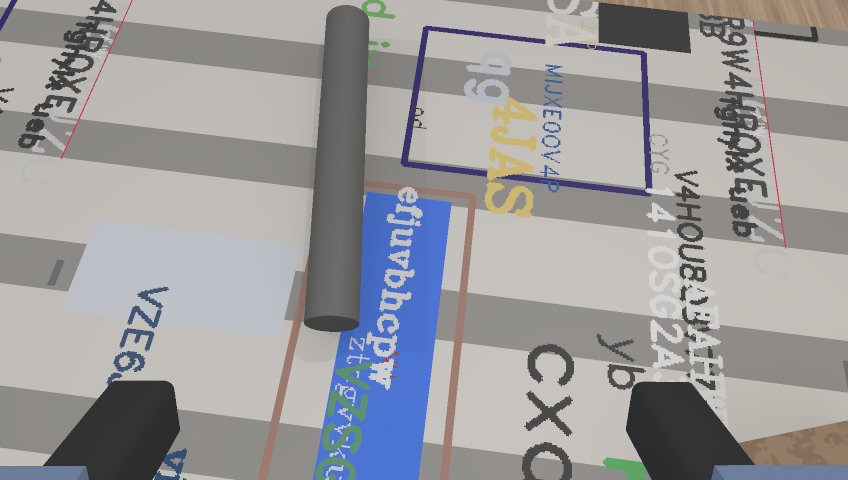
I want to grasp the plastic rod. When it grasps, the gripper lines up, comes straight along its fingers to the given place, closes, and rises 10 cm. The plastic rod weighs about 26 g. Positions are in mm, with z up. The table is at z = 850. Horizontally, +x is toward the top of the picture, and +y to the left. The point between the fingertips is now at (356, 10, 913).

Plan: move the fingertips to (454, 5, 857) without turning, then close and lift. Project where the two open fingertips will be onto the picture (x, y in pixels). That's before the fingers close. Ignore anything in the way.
(294, 148) and (550, 152)

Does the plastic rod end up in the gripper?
Yes

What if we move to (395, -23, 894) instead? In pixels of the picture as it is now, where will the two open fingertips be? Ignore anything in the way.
(357, 262) and (703, 265)

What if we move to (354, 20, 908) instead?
(134, 415) and (570, 416)
